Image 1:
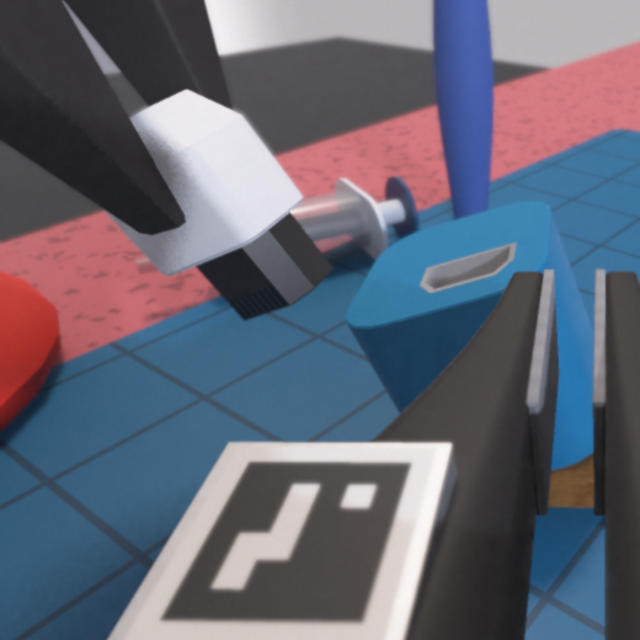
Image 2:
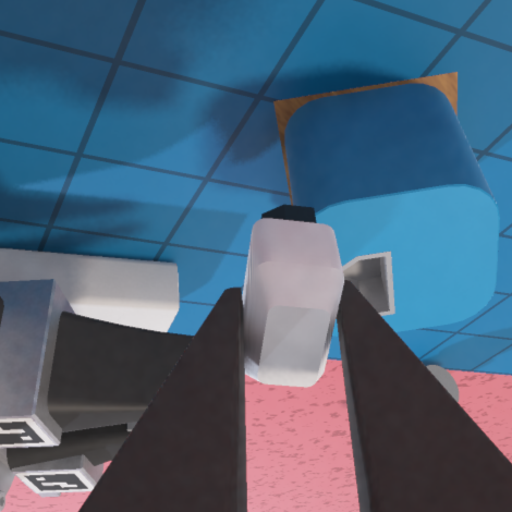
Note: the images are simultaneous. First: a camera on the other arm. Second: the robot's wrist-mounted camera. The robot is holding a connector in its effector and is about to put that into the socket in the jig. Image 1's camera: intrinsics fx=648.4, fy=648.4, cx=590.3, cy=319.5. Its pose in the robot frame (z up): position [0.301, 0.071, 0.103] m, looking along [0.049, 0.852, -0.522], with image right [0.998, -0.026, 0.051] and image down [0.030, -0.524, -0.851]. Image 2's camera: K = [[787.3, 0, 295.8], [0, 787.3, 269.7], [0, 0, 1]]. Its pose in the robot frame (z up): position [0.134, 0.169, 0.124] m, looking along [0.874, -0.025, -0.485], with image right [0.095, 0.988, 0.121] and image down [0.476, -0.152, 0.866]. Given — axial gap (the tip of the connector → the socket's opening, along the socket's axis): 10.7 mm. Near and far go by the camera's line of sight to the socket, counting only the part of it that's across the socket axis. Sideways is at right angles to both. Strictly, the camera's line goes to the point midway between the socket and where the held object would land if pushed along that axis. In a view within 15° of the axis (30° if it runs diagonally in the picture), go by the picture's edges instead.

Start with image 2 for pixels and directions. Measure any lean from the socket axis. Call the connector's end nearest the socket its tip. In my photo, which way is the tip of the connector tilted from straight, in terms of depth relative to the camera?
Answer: Away from the camera

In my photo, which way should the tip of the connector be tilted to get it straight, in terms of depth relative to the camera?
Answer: Toward the camera

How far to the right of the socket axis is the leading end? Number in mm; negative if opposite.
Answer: -14.9

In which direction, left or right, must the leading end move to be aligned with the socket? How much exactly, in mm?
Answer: 14.9 mm right

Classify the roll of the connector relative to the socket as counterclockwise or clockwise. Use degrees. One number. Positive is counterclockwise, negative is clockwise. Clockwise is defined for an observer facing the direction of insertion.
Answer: -17

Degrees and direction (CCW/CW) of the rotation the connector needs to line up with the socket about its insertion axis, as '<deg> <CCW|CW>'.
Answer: 17 CCW

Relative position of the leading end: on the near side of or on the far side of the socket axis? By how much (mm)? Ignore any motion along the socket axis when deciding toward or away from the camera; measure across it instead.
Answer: 25.1 mm to the near side
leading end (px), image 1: [284, 297]
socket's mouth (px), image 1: [467, 269]
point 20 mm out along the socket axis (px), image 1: [422, 168]
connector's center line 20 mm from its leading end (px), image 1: [195, 189]
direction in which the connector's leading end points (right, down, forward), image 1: [0.43, 0.77, 0.48]
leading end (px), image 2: [282, 242]
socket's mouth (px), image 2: [366, 287]
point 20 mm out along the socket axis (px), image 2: [381, 356]
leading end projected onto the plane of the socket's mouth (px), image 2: [278, 207]
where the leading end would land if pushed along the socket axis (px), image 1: [318, 349]

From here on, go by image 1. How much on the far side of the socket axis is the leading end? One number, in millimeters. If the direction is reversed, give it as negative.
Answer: -3.4

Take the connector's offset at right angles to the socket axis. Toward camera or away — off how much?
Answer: 3.4 mm toward the camera.
